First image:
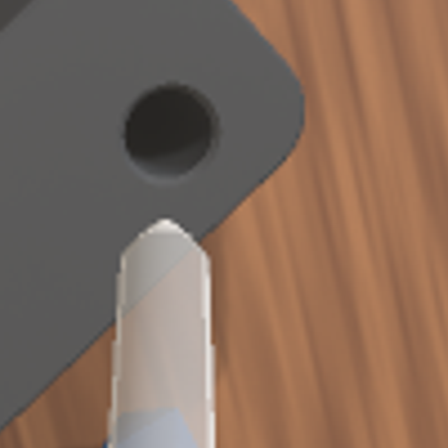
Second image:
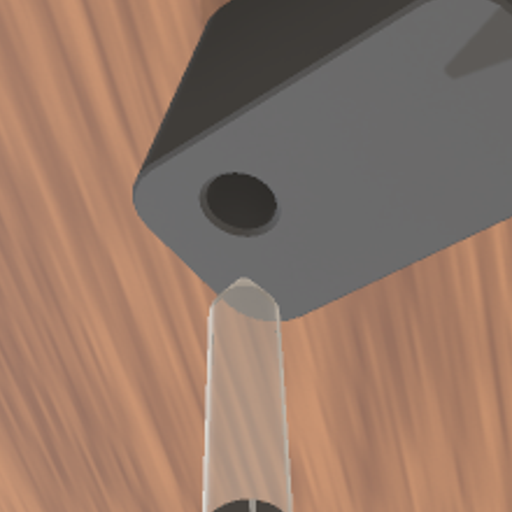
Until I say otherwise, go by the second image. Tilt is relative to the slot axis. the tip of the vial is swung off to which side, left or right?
left

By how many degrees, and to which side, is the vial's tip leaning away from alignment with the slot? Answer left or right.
8.8 degrees, left

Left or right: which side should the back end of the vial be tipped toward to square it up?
Left

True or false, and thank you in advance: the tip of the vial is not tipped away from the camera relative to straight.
False

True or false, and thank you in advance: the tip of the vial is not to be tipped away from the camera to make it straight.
True

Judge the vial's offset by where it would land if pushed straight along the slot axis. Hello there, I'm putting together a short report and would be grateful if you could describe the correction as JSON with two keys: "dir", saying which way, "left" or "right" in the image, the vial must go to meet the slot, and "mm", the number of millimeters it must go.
{"dir": "left", "mm": 4}

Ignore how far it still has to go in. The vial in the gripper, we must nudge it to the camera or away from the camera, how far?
Away from the camera, 6 mm.

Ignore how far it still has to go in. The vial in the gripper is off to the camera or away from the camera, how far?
To the camera, 6 mm.
